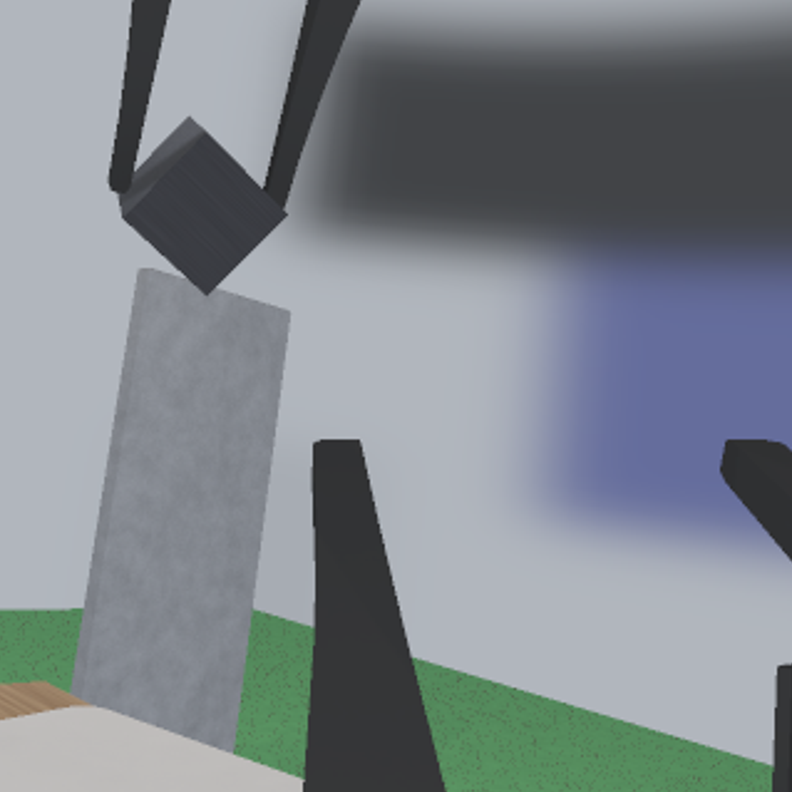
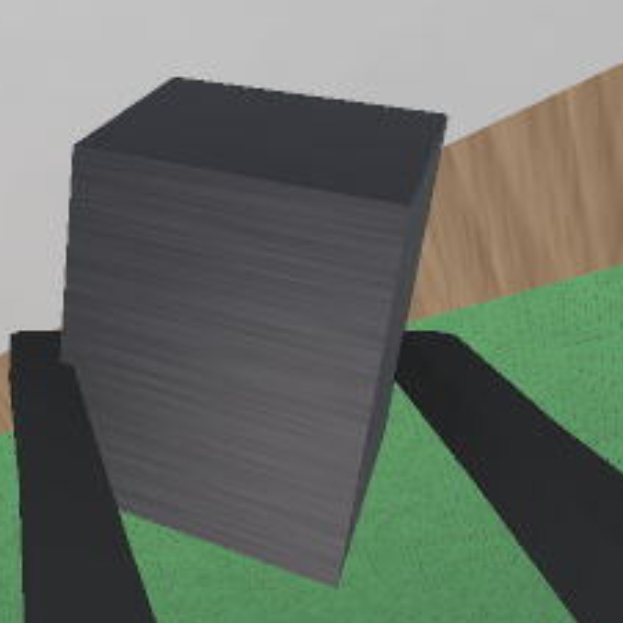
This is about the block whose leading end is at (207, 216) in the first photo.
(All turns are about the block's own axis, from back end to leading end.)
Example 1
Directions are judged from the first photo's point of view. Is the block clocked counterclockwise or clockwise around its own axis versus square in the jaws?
clockwise
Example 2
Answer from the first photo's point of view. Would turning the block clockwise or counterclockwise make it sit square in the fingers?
counterclockwise
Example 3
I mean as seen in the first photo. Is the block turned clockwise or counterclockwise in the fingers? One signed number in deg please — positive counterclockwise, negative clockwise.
-32
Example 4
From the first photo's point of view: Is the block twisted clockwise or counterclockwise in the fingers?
clockwise
